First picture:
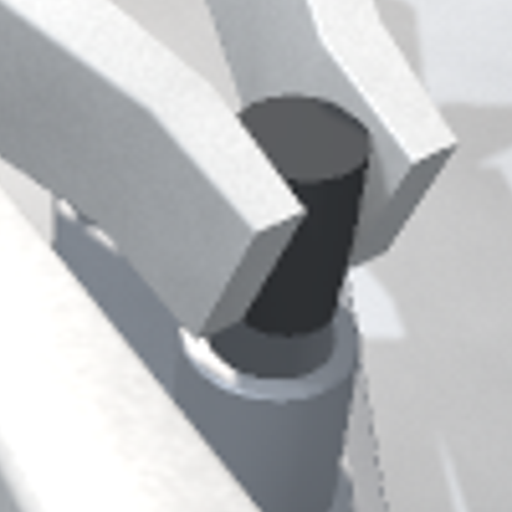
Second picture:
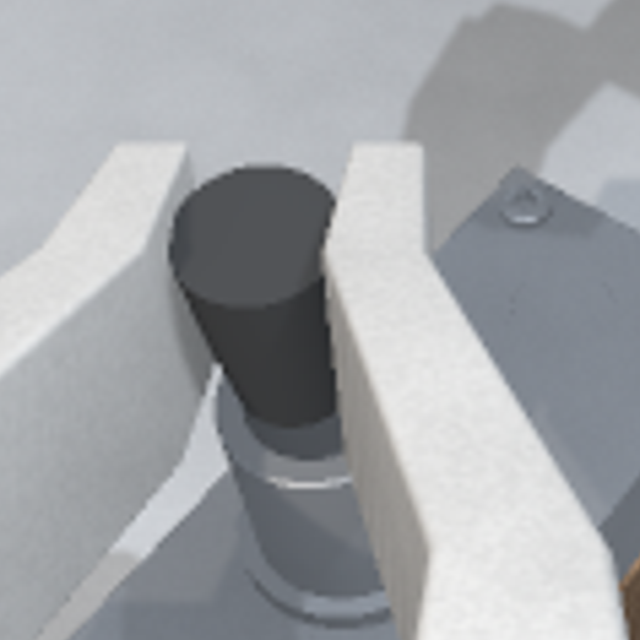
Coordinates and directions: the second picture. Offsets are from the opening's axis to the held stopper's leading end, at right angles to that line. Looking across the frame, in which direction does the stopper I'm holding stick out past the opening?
To the left.
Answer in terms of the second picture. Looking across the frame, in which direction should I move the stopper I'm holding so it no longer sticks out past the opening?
To the right.
